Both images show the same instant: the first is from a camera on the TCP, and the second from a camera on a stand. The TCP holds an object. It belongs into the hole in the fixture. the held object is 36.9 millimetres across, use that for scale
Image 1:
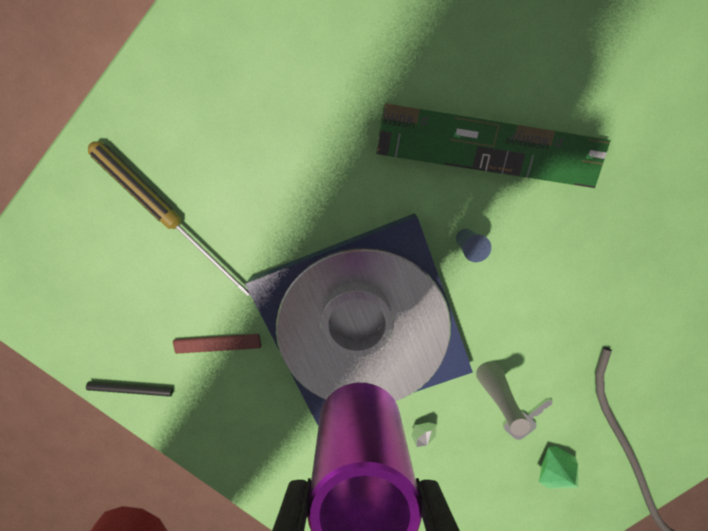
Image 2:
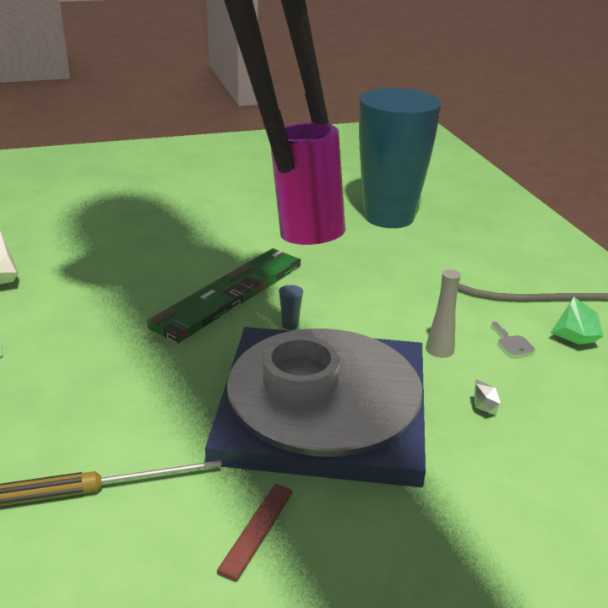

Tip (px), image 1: [360, 420]
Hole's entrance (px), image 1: [357, 325]
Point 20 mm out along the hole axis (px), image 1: [357, 339]
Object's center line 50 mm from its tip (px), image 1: [364, 500]
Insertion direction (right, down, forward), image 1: [0.00, -0.31, 0.95]
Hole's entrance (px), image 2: [301, 357]
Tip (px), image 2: [313, 231]
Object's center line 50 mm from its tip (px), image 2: [305, 144]
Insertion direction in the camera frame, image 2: [-0.03, 0.84, 0.53]
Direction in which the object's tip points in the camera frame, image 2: [0.09, 0.88, 0.47]
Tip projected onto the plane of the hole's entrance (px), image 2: [308, 358]
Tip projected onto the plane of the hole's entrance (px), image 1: [357, 331]
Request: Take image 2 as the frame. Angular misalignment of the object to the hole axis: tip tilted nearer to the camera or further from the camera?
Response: Nearer
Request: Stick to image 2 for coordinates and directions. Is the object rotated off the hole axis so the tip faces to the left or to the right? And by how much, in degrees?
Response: Right, 7 degrees
